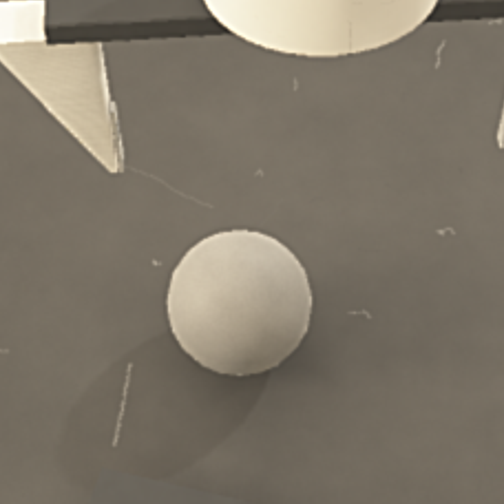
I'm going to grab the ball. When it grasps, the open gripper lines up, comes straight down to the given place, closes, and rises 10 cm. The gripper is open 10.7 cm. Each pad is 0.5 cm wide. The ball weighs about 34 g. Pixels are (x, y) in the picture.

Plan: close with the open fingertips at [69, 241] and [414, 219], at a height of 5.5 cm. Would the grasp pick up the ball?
No.
